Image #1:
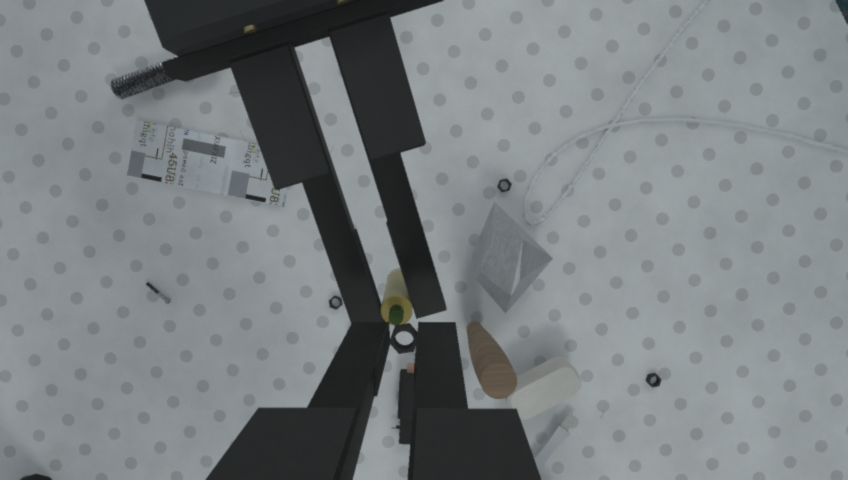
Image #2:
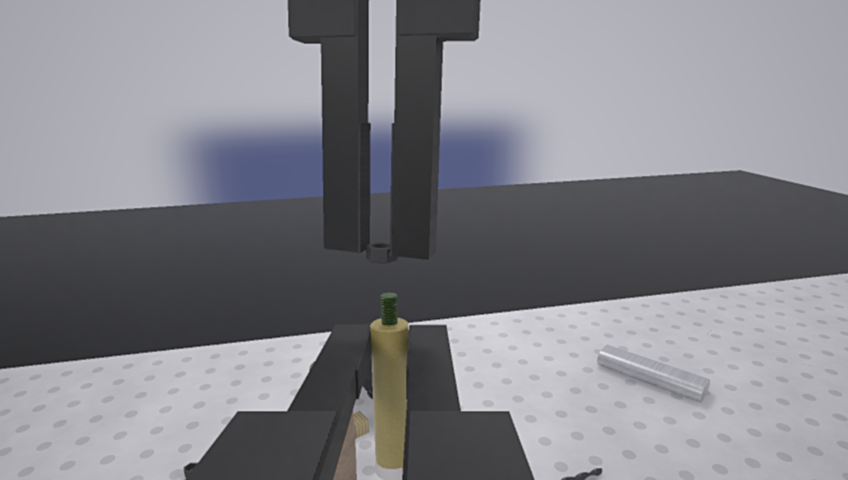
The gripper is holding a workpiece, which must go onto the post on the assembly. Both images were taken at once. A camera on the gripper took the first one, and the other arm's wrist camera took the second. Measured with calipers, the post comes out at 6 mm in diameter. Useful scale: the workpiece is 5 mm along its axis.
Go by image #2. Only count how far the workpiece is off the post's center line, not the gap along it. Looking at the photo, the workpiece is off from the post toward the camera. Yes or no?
No

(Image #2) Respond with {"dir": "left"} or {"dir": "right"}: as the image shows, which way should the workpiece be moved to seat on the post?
{"dir": "right"}

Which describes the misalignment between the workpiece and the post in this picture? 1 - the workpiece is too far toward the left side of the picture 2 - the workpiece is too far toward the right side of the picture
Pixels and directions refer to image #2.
1
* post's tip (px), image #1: (395, 318)
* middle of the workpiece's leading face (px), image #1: (404, 335)
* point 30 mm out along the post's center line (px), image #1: (393, 343)
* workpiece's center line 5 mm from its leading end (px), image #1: (403, 340)
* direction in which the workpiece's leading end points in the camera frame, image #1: [0.02, -0.15, 0.99]
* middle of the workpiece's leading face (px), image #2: (381, 259)
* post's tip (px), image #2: (388, 295)
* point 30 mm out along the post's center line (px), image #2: (386, 209)
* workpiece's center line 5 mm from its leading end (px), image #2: (381, 246)
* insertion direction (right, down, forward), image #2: [0.01, 0.98, 0.22]
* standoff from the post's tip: 12 mm
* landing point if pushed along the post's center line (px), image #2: (382, 291)
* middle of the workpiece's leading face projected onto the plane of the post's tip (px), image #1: (405, 326)

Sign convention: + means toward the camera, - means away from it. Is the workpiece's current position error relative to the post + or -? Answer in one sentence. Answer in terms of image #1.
The error is -.

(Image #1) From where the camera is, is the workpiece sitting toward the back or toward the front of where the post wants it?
back
